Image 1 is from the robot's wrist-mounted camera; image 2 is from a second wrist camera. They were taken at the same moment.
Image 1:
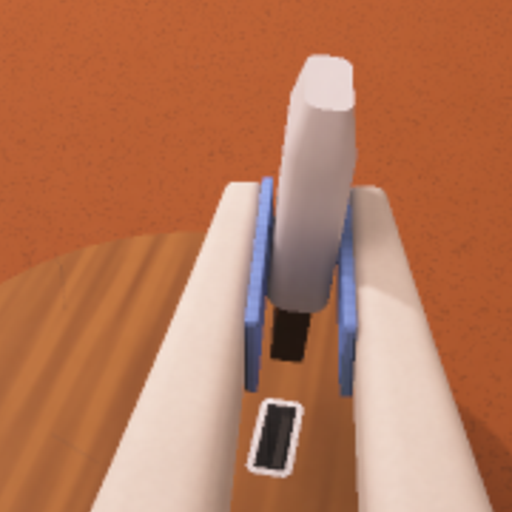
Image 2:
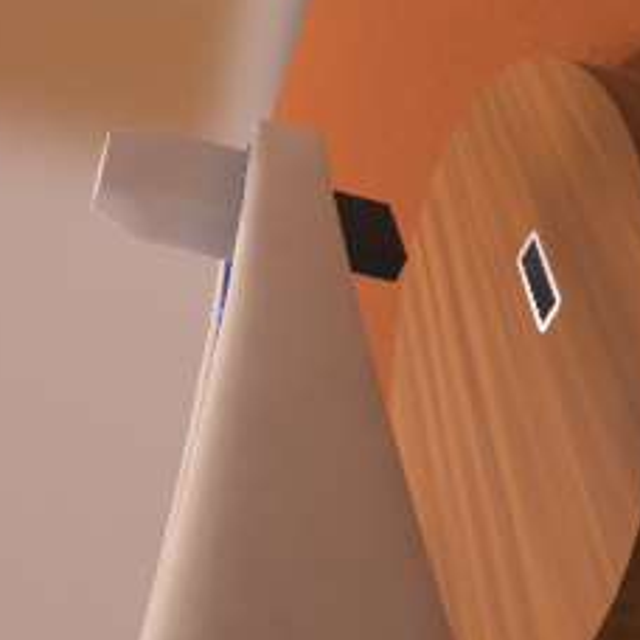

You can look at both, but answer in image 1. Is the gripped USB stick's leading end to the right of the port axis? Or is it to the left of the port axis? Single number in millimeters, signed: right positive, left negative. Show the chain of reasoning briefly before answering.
Tip at x=288, y=329, port at x=275, y=436
Gap along the axis ≈ 21.3 mm
Pushed straight in, it lands at x=285, y=436
Its miss has a component of 9.8 px right
Scale that way ≈ 6.55 px/mm
Offset = 9.8 / 6.55 = 1.5 mm
=> 1.5

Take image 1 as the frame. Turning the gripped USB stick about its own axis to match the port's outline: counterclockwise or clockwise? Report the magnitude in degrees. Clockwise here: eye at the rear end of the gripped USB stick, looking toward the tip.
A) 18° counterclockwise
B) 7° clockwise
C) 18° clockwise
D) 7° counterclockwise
B

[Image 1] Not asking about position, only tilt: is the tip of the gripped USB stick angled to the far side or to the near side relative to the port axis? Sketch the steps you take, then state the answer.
Tip at x=288, y=329
30 mm back along its center line: x=316, y=155
If it were straight, that would be at x=291, y=145
The difference has a component of 8.2 px to the near side
At about 4.12 px/mm, that's 8.2 / 4.12 = 2.0 mm
Its rear end leans asin(2.0 / 30) = 4° that way, so its tip points to the far side
=> far side

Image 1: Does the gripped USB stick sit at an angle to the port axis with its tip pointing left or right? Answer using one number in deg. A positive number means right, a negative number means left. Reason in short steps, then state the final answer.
Tip at x=288, y=329
30 mm back along its center line: x=316, y=155
If it were straight, that would be at x=291, y=145
The difference has a component of 25.0 px right
At about 8.08 px/mm, that's 25.0 / 8.08 = 3.1 mm
Its rear end leans asin(3.1 / 30) = 6° that way, so its tip points left
=> -6

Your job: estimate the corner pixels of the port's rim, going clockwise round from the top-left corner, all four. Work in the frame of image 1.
x=267, y=403, x=297, y=407, x=284, y=471, x=253, y=466

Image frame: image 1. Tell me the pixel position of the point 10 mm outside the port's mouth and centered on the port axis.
x=276, y=388

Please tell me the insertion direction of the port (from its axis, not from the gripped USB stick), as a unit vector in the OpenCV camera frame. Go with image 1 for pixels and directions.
[-0.01, 0.89, 0.46]

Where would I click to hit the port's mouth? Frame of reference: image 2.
x=537, y=279

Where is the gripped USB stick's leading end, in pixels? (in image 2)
x=392, y=242

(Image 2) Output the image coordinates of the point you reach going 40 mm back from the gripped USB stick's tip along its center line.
x=105, y=170

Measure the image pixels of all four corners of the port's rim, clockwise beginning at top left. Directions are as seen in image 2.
x=533, y=236, x=556, y=301, x=542, y=325, x=520, y=260

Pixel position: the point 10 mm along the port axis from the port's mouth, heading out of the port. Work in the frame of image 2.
x=468, y=266

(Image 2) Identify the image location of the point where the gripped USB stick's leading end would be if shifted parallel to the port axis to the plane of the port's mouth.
x=541, y=271
